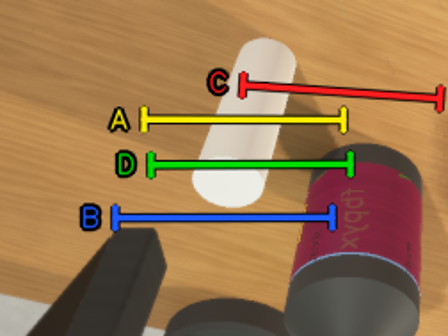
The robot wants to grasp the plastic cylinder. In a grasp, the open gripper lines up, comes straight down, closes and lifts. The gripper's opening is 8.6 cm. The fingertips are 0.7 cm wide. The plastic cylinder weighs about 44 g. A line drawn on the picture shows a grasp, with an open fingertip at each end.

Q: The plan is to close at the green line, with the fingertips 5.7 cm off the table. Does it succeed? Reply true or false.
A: false
